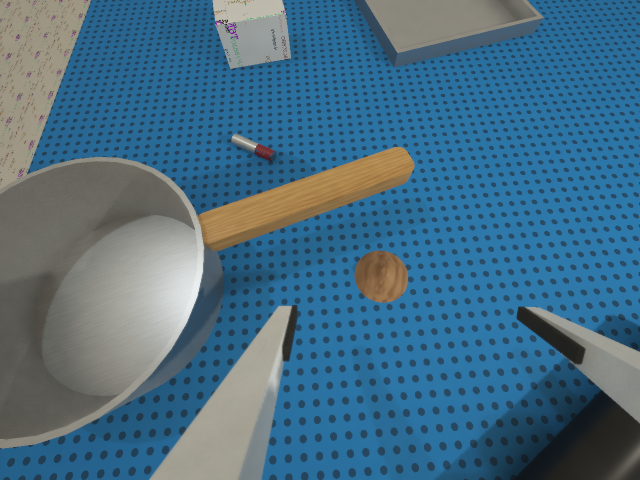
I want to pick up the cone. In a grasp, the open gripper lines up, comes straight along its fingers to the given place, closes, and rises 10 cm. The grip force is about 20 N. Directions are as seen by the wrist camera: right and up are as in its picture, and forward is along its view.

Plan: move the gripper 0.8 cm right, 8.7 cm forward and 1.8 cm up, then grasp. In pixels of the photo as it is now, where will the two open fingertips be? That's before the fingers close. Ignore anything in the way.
(317, 258) and (447, 259)

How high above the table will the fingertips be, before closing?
1.1 cm

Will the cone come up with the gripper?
No.

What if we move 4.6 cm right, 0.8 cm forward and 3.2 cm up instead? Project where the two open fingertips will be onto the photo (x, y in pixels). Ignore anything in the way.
(391, 242) and (598, 242)

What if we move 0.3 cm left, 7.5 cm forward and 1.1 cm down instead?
(301, 300) and (439, 301)

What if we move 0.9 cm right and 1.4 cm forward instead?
(318, 303) and (515, 304)
